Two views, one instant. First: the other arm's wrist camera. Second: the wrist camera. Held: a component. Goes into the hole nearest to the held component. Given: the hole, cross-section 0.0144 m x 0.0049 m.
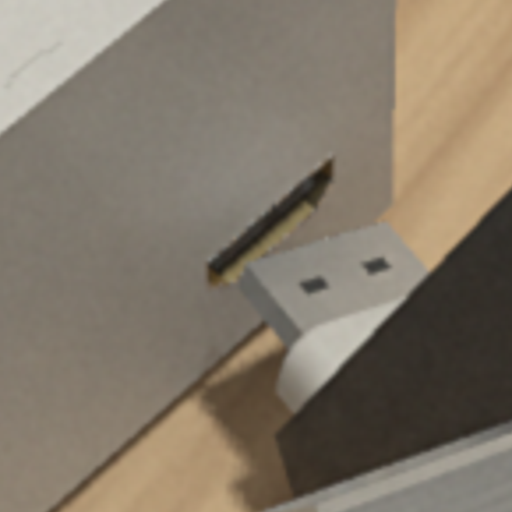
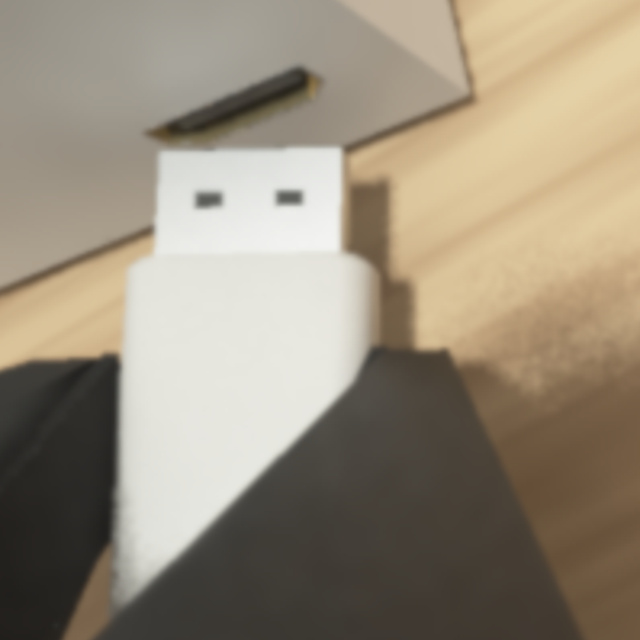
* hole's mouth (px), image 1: [271, 227]
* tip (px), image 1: [308, 260]
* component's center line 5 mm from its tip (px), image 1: [343, 302]
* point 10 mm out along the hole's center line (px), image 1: [363, 297]
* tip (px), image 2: [260, 156]
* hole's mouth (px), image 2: [240, 110]
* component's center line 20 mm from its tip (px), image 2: [250, 404]
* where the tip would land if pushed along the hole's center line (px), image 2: [252, 114]
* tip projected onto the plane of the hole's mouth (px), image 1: [274, 234]

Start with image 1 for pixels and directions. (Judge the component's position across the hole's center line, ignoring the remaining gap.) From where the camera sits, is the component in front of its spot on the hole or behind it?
behind

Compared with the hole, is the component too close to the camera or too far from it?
Too far

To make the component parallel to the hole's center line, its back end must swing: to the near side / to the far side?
far side

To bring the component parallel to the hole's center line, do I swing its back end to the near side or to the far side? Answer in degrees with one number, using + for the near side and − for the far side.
-7

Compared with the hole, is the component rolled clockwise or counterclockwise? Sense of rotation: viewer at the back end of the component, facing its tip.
clockwise
